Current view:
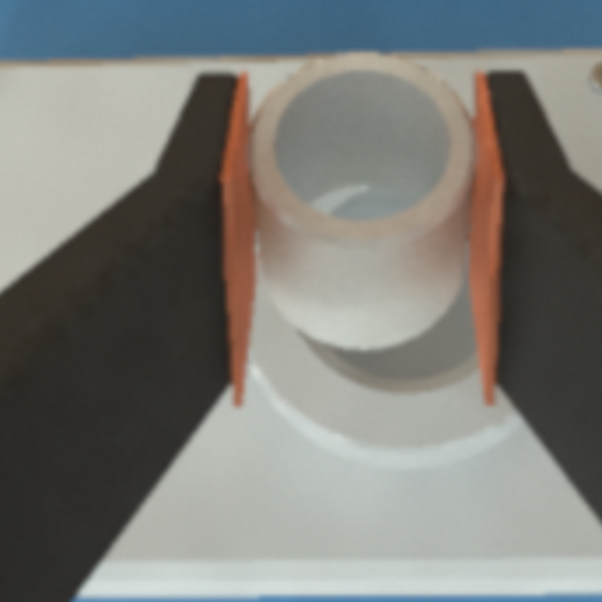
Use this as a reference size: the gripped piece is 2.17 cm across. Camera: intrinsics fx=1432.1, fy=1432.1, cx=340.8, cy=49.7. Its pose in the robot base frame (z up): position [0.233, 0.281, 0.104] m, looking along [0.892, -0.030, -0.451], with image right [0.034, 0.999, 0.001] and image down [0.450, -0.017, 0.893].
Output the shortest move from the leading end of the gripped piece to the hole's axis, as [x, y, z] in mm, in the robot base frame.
[0.0, 4.4, -1.8]
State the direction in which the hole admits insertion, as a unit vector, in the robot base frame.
[1.00, 0.01, 0.00]
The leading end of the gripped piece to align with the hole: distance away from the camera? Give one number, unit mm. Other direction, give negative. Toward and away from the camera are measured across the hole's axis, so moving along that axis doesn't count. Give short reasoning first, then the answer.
Leading end at [362, 253], hole at [404, 272]
Gap along the axis ≈ 12.2 mm
Pushed straight in, it lands at [365, 288]
Its miss has a component of 13.9 px nearer to the camera
Scale that way ≈ 8.47 px/mm
Offset = 13.9 / 8.47 = 1.6 mm
Answer: 1.6
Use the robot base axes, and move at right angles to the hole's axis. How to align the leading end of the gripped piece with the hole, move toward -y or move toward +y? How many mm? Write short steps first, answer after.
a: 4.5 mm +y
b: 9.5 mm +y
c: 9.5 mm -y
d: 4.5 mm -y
Move to the right ≈ 4.5 mm, along [-0.01, 1.00, -0.03]
Move further from the camera ≈ 1.6 mm, along [0.00, -0.03, -1.00]
y: 4.5 × 1.0 + 1.6 × -0.03 = 4.5 mm
Answer: a
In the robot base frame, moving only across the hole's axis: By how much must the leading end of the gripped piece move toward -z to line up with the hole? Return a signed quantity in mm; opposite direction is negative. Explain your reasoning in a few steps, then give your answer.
Move to the right ≈ 4.5 mm, along [-0.01, 1.00, -0.03]
Move further from the camera ≈ 1.6 mm, along [0.00, -0.03, -1.00]
z: 4.5 × -0.03 + 1.6 × -1.0 = -1.7 mm
Answer: 1.7
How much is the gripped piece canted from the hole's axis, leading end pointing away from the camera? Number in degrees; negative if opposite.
-9
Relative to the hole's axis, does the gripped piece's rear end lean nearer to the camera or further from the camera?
further
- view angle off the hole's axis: 18°
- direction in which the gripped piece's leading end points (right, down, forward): [0.01, 0.59, 0.81]
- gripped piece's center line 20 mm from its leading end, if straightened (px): [356, 184]
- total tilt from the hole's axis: 9°
